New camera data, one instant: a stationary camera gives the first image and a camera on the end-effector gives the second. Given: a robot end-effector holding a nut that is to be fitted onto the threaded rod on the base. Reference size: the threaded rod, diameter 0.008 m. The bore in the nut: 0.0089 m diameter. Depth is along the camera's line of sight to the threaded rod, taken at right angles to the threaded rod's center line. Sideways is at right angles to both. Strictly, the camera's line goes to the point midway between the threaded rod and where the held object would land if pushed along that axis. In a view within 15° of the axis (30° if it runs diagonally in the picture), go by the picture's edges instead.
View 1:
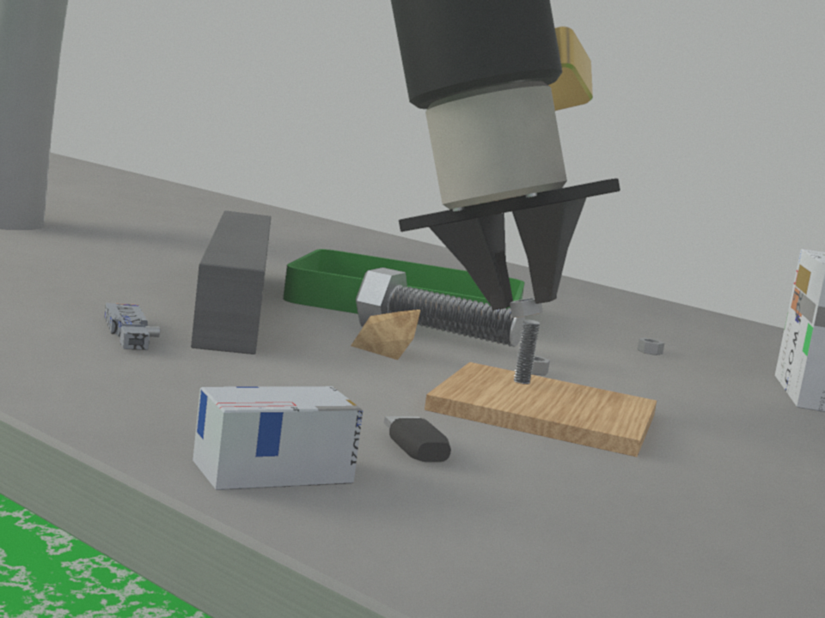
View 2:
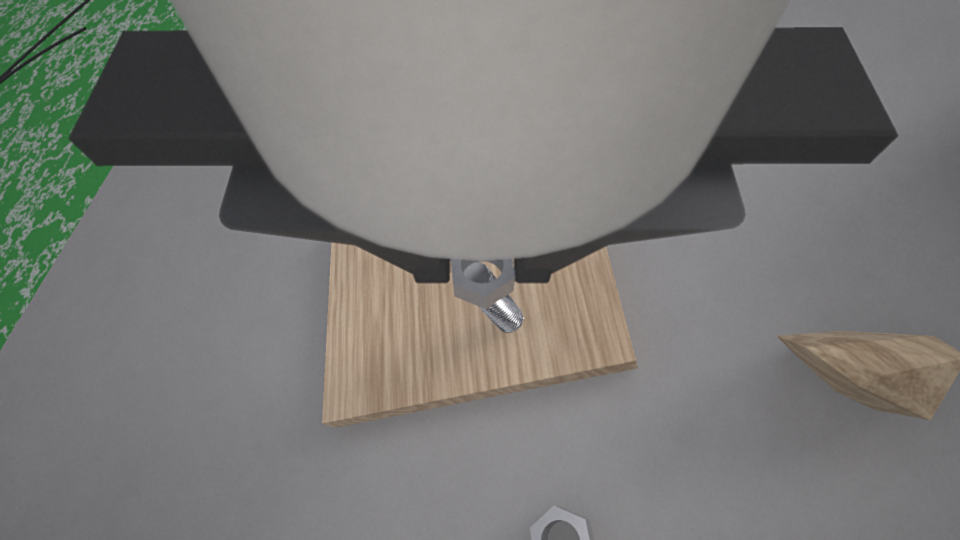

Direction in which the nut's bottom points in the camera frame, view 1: [0.18, 0.98, 0.07]
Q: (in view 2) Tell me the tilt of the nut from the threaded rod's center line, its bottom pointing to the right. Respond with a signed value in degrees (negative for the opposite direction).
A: -16
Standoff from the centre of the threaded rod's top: 0.002 m
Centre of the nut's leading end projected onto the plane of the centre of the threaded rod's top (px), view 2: (485, 283)
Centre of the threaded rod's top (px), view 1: (531, 321)
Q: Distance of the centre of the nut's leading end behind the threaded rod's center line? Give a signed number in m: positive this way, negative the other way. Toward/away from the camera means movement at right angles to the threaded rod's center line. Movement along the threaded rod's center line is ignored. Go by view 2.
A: -0.003
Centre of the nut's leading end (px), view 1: (527, 314)
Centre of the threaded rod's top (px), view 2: (473, 276)
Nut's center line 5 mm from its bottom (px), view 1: (525, 303)
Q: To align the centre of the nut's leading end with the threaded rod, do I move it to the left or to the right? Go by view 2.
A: Left
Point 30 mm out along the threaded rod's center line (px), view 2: (413, 205)
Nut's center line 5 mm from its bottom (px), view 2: (482, 268)
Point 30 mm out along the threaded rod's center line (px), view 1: (542, 256)
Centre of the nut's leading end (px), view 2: (482, 279)
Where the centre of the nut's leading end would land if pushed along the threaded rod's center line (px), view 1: (527, 319)
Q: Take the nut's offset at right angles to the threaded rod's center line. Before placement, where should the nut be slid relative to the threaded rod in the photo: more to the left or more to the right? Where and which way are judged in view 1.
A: It should be slid more to the right.
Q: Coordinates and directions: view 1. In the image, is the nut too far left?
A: Yes
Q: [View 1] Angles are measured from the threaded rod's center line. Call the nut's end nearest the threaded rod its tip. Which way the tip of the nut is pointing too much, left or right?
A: It points too much to the right.
